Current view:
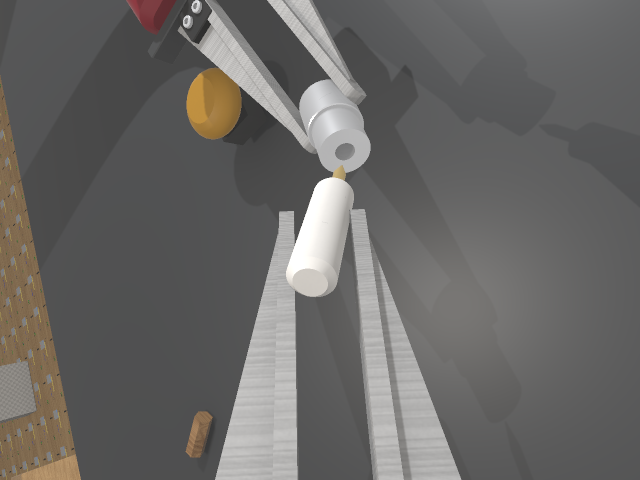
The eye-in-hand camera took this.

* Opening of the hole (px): (345, 151)
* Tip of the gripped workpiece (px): (341, 165)
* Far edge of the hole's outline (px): (348, 159)
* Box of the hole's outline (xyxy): [335, 143, 354, 160]
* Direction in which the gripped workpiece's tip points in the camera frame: [0.15, -0.57, 0.81]
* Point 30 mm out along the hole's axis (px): (368, 208)
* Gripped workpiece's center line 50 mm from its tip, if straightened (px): (384, 274)
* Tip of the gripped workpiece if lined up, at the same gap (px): (348, 159)
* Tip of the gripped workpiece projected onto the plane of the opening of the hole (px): (339, 158)
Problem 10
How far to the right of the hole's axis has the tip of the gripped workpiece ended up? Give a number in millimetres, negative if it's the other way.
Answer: -3
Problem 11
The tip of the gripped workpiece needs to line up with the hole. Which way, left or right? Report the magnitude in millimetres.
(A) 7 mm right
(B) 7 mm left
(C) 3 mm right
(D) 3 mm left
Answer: C
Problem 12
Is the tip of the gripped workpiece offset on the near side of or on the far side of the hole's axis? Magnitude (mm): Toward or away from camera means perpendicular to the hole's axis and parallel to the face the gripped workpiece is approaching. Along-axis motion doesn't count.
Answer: Far side, 2 mm
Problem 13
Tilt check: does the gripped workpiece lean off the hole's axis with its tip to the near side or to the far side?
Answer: Far side
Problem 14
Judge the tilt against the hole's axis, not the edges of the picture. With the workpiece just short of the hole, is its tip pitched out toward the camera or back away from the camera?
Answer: Back away from the camera
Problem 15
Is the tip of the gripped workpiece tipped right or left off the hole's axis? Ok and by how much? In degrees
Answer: Right, 15.6°
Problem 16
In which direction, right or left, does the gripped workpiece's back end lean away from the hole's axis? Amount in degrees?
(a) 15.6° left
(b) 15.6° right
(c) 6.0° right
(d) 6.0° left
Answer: a
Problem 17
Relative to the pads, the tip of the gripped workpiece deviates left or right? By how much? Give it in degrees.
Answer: Right, 11.5°
